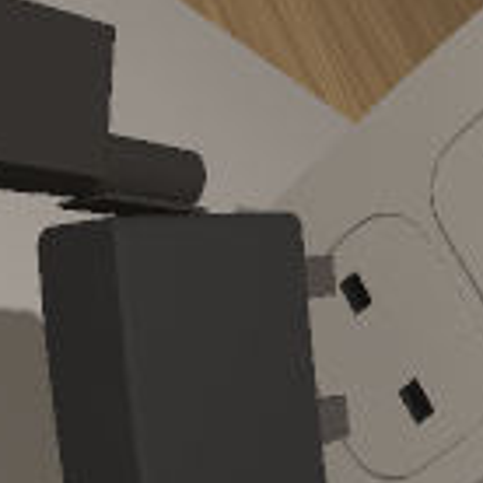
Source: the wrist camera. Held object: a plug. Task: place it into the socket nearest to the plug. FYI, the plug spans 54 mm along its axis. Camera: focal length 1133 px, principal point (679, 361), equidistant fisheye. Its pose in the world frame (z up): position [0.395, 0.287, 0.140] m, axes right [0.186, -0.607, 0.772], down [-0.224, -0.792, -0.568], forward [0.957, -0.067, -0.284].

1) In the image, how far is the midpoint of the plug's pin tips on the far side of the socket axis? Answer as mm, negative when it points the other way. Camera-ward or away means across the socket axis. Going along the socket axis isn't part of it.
0

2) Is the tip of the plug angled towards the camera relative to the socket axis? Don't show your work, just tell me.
no

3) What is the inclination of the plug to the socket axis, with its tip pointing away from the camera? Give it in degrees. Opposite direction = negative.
5

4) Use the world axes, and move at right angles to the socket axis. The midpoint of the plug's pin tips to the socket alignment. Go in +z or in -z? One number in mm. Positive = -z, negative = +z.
0

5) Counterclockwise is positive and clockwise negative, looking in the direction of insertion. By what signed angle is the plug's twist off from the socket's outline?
-33°

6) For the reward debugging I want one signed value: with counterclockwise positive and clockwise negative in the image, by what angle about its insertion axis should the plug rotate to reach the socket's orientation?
33°

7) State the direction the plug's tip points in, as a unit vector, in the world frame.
[0.99, -0.12, 0.00]

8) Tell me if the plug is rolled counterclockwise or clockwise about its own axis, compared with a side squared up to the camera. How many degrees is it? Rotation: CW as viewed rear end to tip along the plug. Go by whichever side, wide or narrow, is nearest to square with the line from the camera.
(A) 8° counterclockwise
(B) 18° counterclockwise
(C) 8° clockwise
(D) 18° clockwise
C

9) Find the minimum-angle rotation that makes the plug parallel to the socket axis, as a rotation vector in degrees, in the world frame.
[0, 0, -9]

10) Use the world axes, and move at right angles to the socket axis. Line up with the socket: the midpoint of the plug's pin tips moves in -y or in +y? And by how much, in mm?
0 mm

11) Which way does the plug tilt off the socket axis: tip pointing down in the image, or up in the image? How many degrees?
up, 7°

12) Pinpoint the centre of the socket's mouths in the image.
(385, 346)

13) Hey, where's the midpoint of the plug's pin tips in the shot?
(332, 345)

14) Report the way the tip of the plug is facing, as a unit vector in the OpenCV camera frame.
[0.26, -0.13, 0.96]

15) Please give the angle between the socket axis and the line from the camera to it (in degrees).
35°

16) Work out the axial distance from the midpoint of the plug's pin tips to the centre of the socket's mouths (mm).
14 mm

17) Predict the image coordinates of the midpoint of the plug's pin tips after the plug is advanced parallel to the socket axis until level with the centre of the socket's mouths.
(384, 347)
